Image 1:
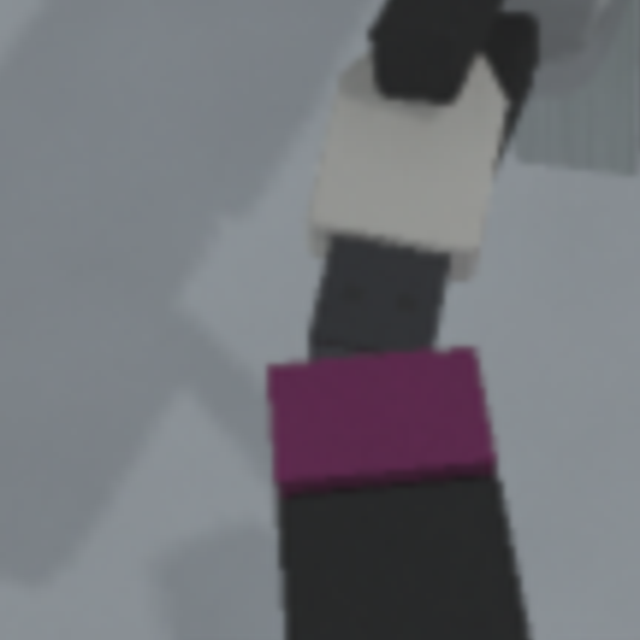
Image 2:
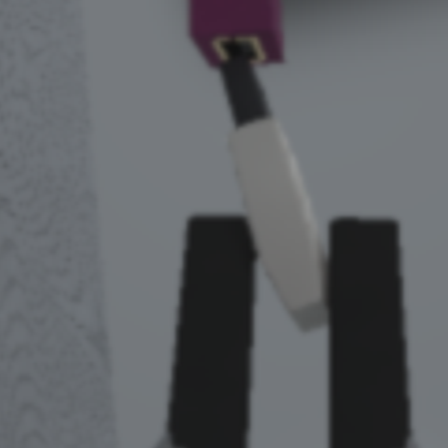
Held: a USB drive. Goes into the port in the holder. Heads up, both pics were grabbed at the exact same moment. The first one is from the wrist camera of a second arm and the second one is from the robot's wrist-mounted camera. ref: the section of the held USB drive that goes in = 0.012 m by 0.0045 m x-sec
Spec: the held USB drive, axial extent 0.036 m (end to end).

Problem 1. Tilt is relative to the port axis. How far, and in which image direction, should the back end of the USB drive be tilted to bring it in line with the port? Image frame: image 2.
11.4° to the left
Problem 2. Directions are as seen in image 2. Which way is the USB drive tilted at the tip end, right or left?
Left
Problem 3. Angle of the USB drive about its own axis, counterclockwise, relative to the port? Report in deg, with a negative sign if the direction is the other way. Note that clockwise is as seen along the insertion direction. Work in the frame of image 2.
3.4
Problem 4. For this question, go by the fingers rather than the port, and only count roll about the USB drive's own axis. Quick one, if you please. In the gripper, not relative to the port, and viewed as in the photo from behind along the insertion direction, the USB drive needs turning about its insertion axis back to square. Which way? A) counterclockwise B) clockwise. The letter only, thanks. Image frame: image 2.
B
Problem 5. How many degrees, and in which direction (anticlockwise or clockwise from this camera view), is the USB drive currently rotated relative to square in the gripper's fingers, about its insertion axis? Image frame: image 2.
11.2°, anticlockwise
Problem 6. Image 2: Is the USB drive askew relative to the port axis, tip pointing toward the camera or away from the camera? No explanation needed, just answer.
Away
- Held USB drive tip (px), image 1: (368,361)
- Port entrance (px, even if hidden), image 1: (373,394)
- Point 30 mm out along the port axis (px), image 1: (344,174)
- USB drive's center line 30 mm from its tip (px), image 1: (421,106)
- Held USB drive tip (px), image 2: (241,77)
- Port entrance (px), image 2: (239,50)
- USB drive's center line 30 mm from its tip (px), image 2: (298,269)
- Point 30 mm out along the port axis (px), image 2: (251,261)
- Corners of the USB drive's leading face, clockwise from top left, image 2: (216,62), (247,51), (264,91), (236,100)
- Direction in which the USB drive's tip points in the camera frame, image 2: [-0.28, -0.79, 0.55]
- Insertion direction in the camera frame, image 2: [-0.07, -0.95, 0.30]
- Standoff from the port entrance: 4.0 mm
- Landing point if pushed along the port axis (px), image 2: (240,50)
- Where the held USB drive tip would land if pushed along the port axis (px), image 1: (372,394)
